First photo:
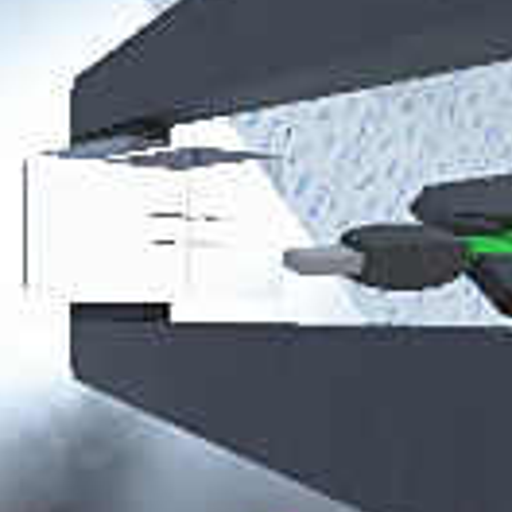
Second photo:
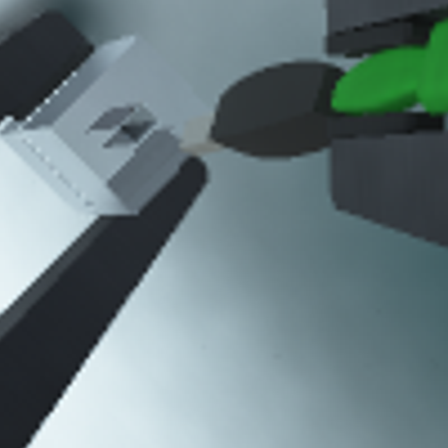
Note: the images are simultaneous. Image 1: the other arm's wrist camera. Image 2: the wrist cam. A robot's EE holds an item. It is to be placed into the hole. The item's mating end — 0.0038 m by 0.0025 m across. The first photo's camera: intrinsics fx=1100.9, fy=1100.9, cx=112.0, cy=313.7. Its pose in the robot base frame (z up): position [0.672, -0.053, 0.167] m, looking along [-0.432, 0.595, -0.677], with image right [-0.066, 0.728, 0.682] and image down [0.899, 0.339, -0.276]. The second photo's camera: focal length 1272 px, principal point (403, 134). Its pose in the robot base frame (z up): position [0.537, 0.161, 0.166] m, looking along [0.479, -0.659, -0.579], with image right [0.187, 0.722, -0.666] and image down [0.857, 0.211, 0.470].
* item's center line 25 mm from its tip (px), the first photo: (407, 256)
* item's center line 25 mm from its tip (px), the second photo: (286, 111)
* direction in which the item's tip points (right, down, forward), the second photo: [-0.54, 0.12, 0.83]
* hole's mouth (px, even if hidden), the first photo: (227, 232)
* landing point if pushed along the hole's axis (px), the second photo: (154, 141)
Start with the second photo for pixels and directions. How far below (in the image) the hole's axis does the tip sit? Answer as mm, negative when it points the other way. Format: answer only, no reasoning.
3
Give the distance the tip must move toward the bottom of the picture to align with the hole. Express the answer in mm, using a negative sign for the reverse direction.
-3
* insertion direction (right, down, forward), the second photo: [-0.56, 0.04, 0.83]
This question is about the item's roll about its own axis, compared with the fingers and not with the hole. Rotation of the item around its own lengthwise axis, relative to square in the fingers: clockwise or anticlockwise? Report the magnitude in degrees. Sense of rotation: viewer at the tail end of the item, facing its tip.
Hard to tell from this view: somewhere between 27.0° clockwise and 5.0° anticlockwise. A closer look or another angle would help.
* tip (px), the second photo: (191, 138)
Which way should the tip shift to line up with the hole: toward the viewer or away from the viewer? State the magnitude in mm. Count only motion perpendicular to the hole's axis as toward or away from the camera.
2 mm toward
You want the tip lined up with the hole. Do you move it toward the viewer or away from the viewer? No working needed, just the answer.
toward
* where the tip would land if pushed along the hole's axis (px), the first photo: (228, 259)
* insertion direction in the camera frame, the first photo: [-0.77, 0.00, -0.64]
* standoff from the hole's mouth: 11 mm
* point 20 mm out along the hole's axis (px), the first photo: (337, 239)
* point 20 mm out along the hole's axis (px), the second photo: (205, 114)
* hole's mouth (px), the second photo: (138, 123)
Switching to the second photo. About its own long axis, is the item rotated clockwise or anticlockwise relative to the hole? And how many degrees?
Unclear from this view: somewhere between 0.0° and 32.0° anticlockwise. A closer look or another angle would help.
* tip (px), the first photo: (292, 262)
